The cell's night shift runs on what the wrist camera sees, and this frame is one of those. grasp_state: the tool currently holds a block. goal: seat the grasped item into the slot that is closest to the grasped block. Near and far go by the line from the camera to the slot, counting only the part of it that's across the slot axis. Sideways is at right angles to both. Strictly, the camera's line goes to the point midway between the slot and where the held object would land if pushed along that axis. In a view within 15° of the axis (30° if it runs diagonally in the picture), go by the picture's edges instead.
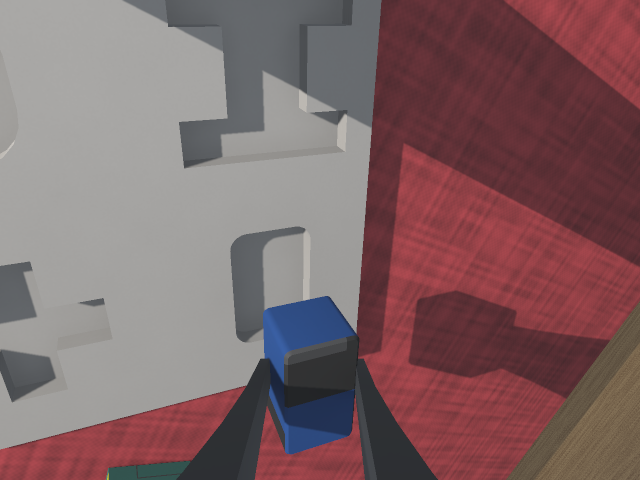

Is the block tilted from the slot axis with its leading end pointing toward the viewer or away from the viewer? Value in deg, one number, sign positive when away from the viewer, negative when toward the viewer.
0
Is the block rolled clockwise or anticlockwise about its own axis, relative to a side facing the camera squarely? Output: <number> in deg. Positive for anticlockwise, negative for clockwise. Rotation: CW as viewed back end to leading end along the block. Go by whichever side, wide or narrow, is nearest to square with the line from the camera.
-21
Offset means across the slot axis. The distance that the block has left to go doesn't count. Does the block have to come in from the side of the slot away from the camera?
Yes
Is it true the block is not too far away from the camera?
No
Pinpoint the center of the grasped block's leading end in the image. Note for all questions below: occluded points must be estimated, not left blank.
(296, 351)
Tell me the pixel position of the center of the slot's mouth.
(272, 287)
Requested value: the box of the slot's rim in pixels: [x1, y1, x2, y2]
[229, 224, 310, 345]
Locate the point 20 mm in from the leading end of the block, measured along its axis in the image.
(321, 397)
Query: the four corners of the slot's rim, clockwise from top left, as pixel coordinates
(229, 236), (310, 224), (308, 329), (236, 345)
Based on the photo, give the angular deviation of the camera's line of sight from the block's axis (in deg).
45 degrees
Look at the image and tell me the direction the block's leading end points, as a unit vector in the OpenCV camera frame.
[-0.37, -0.45, 0.81]
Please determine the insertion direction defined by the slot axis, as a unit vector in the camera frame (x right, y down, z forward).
[-0.37, -0.45, 0.81]
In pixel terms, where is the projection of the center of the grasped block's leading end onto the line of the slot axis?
(303, 342)
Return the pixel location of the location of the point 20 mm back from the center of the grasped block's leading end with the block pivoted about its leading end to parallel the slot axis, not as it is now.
(321, 397)
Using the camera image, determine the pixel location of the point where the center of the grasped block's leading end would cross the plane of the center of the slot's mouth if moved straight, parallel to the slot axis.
(267, 294)
